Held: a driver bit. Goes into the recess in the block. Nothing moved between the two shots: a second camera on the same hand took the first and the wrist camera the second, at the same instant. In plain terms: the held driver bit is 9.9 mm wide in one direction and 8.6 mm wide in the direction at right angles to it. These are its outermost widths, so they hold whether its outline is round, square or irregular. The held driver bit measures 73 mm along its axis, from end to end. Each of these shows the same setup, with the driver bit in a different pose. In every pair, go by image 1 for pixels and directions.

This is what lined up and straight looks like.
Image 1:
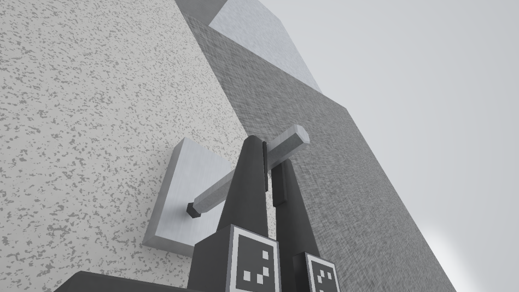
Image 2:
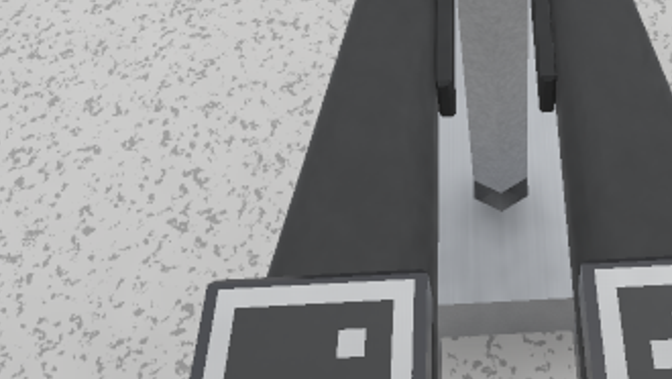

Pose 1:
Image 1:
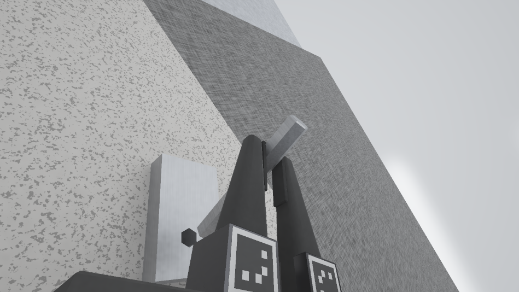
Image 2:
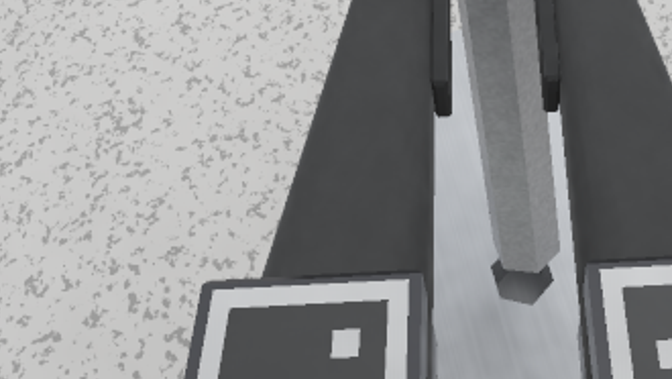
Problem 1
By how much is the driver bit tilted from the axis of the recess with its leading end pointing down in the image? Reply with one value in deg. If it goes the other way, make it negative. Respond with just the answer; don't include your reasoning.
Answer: 19
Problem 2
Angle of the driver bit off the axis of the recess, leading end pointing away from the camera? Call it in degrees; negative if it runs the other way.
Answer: -10
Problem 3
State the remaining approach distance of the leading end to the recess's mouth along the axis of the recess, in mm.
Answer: 14.6 mm
